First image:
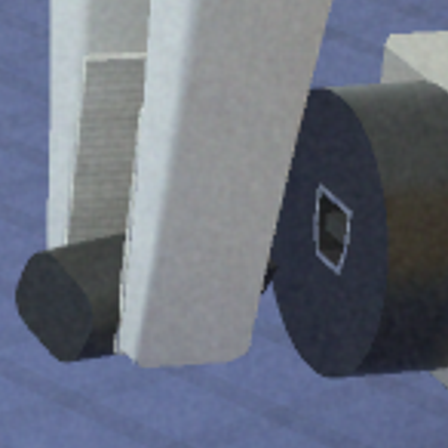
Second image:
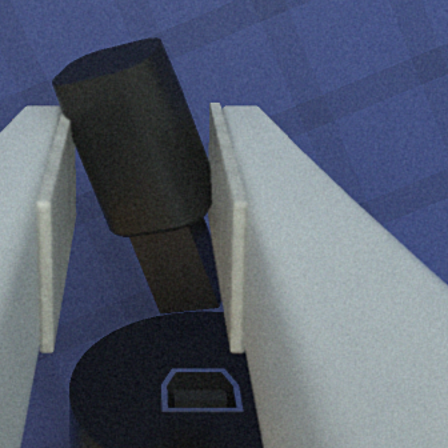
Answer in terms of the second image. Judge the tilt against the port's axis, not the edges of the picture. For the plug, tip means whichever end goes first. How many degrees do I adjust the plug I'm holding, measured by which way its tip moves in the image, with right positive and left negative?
-19.9°
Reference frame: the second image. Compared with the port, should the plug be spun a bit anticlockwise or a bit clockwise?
anticlockwise
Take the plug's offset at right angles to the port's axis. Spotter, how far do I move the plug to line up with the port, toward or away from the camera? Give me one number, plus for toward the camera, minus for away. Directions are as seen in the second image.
+3.8 mm
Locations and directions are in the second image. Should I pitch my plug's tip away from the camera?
No.
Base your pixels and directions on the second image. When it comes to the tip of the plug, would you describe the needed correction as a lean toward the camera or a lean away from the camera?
Toward
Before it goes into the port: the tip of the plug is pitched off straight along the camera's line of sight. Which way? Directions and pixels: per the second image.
Away from the lens
